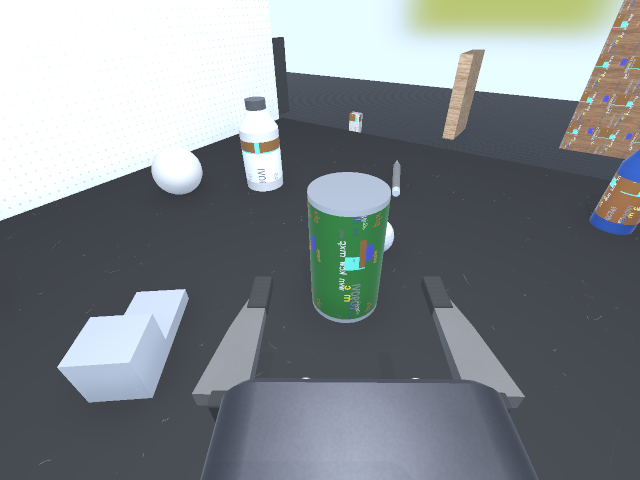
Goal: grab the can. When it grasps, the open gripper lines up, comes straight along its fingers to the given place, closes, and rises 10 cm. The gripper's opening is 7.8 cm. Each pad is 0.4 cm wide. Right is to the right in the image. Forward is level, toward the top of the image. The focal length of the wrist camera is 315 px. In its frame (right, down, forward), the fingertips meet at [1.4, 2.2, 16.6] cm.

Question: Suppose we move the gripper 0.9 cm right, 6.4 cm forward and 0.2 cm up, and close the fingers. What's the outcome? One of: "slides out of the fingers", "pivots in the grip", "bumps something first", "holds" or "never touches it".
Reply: never touches it

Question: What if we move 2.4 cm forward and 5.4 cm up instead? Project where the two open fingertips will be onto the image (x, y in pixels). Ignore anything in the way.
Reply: [267, 165] and [427, 164]

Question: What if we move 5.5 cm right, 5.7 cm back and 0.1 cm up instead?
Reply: [399, 381] and [607, 383]
